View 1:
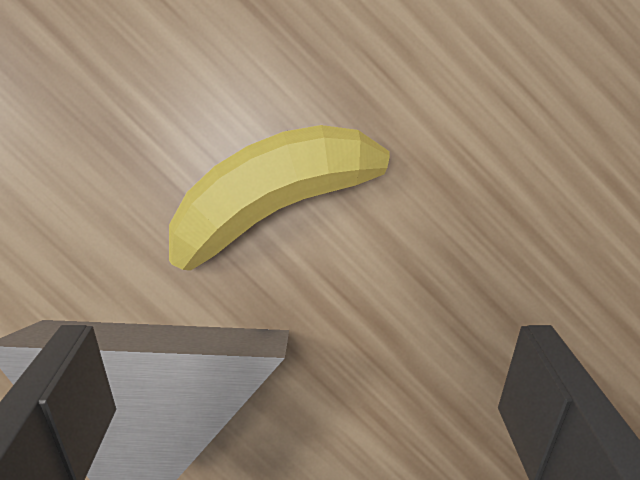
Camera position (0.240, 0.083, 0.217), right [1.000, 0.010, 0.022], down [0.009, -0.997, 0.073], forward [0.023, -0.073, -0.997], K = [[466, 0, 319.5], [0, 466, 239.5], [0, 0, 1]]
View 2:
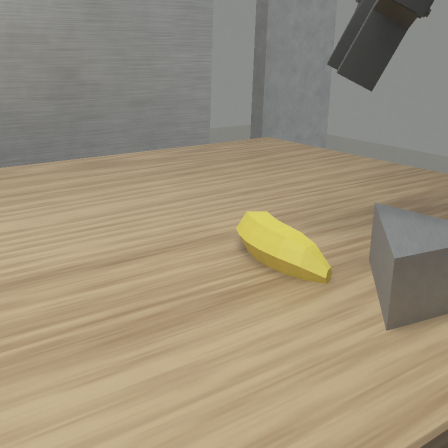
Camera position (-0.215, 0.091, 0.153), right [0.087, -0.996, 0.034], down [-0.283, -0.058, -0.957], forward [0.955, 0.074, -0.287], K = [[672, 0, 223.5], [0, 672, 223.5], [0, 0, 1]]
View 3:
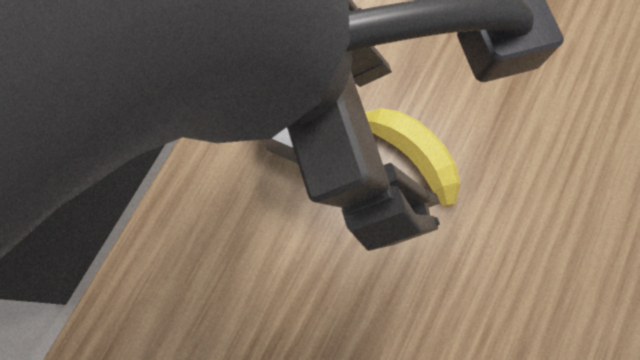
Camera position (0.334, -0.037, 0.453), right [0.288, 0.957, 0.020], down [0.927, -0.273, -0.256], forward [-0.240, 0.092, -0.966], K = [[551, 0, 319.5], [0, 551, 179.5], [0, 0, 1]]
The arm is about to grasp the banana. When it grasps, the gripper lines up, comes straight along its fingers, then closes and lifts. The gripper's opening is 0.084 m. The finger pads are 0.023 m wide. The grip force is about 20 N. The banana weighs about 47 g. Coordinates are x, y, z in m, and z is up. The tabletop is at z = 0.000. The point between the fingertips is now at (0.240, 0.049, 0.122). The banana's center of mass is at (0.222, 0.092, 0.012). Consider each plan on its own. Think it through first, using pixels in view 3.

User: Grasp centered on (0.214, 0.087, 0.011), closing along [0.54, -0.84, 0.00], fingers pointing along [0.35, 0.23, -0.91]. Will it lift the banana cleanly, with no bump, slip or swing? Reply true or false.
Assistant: Open fingertips: (377, 178) and (438, 107)
Their height above the table: 0.011 m
Way in: a finger hits the trapezoidal steel block at (343, 159).
Answer: false

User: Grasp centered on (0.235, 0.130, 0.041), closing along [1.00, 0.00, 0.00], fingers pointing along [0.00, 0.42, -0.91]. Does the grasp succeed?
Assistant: Open fingertips: (456, 92) and (494, 188)
Their height above the table: 0.041 m
Way in: clear.
Between the pads: nothing. They close 0.023 m to the side of it.
Answer: No

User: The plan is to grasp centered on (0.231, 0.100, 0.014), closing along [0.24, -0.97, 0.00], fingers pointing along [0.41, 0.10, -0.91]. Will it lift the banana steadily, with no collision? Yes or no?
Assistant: Open fingertips: (388, 179) and (471, 131)
Their height above the table: 0.014 m
Way in: clear.
The fingers overlap it by 0.018 m from their tips.
Width at the pads: 0.032 m
Once gripped, the pads press on it about 15° from head-on.
Weight: about 47 g
Center of mass: (417, 147)
The pads can hold that.
Answer: Yes
